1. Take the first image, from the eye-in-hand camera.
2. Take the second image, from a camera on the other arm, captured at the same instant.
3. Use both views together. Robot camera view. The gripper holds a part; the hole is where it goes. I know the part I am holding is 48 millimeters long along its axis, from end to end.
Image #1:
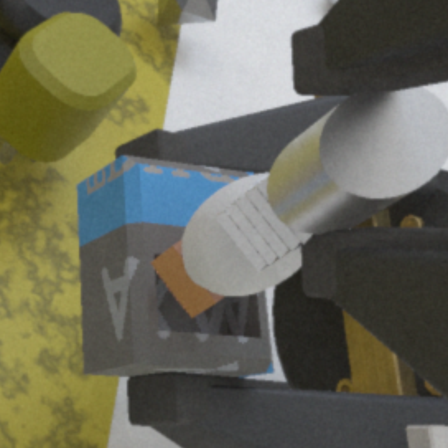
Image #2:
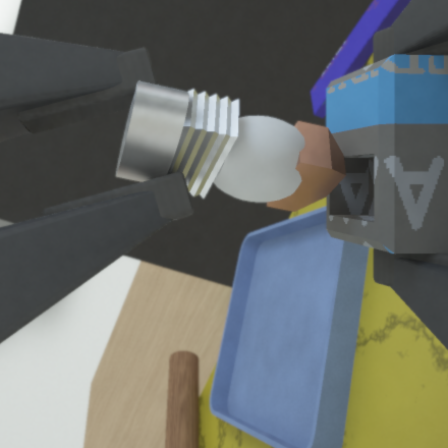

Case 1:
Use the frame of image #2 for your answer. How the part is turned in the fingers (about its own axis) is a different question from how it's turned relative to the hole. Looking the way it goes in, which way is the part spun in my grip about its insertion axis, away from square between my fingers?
Counterclockwise

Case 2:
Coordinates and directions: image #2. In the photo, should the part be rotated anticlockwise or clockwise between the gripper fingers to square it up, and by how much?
It should be rotated 24° clockwise between the fingers.
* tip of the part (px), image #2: (334, 176)
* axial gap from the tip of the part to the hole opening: 1 mm
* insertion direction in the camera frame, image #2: [1.00, 0.00, 0.09]
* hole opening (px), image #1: (207, 295)
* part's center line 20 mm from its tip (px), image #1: (257, 229)
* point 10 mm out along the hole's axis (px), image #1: (243, 285)
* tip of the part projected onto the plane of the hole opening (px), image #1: (182, 280)

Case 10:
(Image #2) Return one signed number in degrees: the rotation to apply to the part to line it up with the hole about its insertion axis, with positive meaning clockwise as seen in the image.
33

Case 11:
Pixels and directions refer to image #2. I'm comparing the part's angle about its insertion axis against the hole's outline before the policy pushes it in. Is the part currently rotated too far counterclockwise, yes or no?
Yes.
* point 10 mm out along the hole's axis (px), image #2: (304, 187)
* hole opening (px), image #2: (349, 187)
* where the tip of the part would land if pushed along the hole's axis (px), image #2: (339, 176)

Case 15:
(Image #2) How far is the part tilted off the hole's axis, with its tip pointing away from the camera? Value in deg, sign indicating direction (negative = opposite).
1

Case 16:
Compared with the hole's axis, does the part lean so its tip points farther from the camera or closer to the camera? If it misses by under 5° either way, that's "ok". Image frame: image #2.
ok

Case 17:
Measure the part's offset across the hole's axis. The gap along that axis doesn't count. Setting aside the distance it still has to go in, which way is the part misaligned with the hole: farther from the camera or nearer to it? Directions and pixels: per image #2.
Farther

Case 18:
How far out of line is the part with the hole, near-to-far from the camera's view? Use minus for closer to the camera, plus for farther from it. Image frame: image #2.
+5 mm
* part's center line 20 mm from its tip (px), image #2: (249, 158)
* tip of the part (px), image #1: (186, 279)
